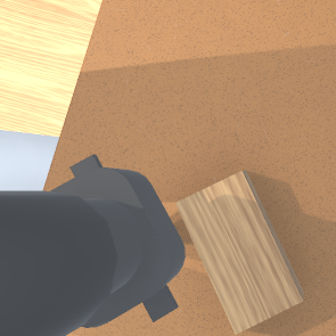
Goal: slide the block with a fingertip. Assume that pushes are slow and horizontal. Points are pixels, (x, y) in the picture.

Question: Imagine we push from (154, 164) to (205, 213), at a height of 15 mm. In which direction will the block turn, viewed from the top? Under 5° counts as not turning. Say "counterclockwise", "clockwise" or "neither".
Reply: neither
